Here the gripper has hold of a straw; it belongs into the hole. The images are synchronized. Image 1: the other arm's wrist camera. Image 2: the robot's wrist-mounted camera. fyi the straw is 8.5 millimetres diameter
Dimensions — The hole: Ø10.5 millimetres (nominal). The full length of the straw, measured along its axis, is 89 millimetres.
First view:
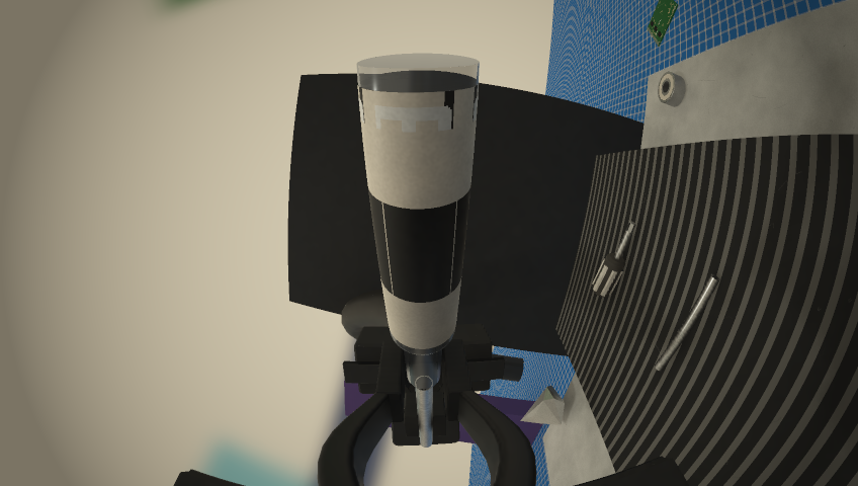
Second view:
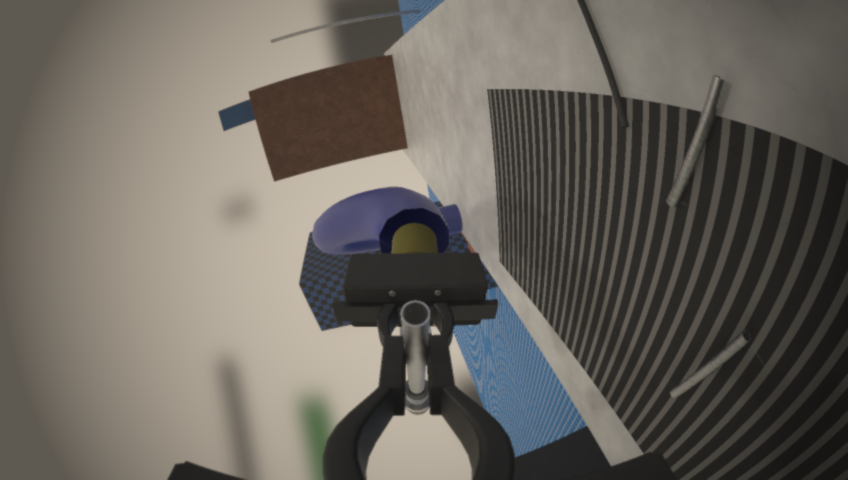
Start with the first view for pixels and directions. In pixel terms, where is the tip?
[423, 383]
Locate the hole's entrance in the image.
[423, 374]
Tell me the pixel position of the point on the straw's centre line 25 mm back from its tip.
[424, 405]
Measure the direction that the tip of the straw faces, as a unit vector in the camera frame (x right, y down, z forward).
[0.00, -0.80, -0.60]
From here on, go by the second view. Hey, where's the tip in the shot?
[416, 385]
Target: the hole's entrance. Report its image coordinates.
[416, 387]
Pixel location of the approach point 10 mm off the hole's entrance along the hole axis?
[416, 385]
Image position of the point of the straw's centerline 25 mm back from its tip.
[416, 373]
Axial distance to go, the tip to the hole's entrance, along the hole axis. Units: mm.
10.1 mm
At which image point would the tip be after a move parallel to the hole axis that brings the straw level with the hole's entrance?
[416, 388]
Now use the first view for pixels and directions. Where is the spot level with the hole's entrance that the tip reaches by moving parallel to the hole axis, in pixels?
[423, 373]
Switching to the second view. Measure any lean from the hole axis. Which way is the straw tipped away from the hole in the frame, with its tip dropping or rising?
dropping
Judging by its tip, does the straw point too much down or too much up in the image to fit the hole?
down
